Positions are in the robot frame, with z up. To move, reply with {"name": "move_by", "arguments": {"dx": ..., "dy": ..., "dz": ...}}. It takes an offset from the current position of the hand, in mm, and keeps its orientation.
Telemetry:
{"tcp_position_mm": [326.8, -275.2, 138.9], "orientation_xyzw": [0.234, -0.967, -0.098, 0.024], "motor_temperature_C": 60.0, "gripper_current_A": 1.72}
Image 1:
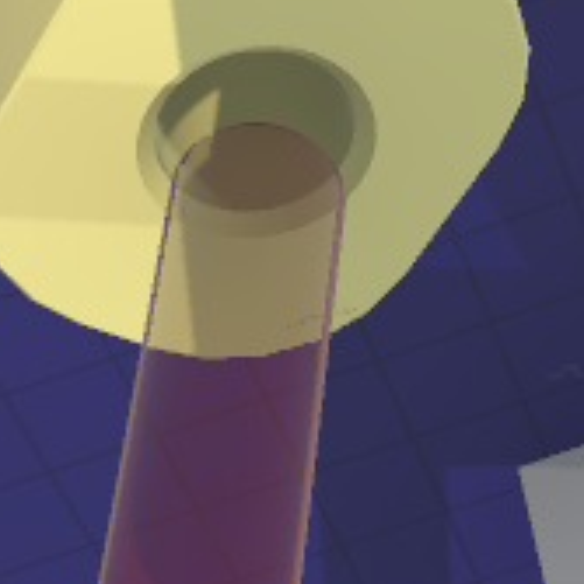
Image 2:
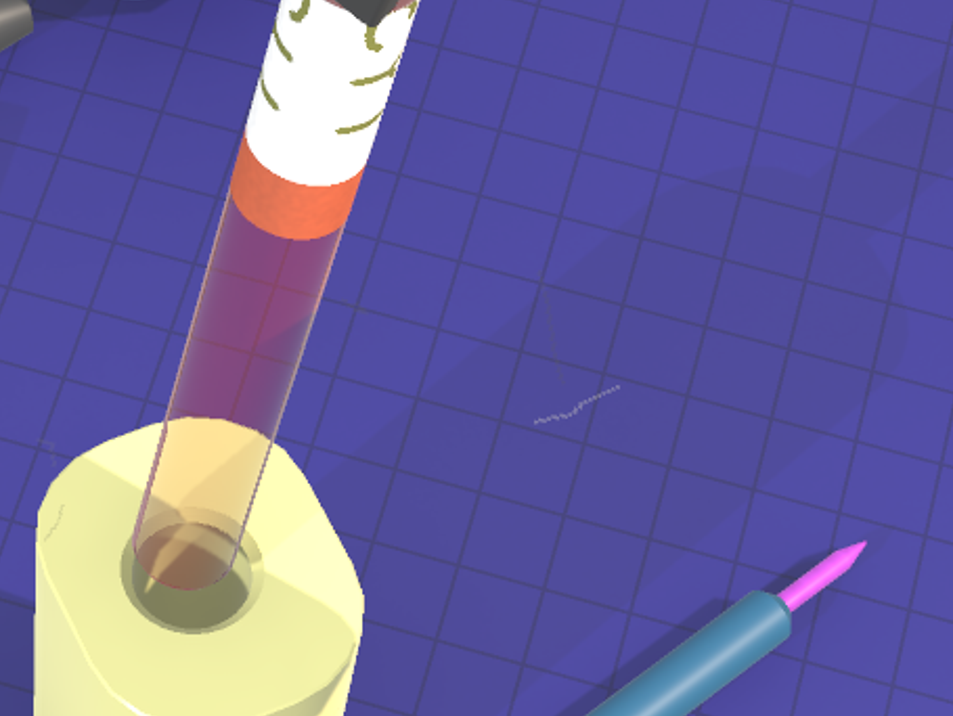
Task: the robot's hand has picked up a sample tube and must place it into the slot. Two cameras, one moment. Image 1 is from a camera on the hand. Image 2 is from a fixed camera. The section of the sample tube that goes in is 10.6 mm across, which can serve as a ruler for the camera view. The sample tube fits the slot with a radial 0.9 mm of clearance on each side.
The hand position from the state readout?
[326.8, -275.2, 138.9]

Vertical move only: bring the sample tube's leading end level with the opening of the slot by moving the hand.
{"name": "move_by", "arguments": {"dx": 0.0, "dy": 0.0, "dz": -2.2}}

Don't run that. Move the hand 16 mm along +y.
{"name": "move_by", "arguments": {"dx": 0.0, "dy": 16.0, "dz": 0.0}}
